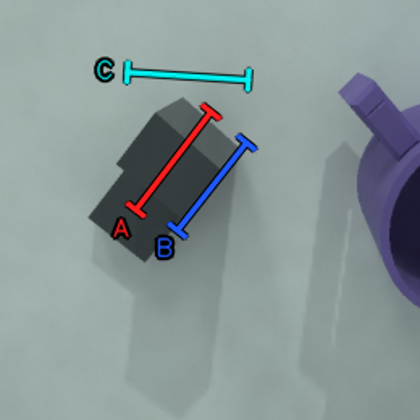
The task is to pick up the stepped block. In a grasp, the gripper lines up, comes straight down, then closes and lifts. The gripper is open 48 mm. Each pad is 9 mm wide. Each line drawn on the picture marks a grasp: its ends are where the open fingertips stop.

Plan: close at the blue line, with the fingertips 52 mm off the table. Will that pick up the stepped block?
Yes.
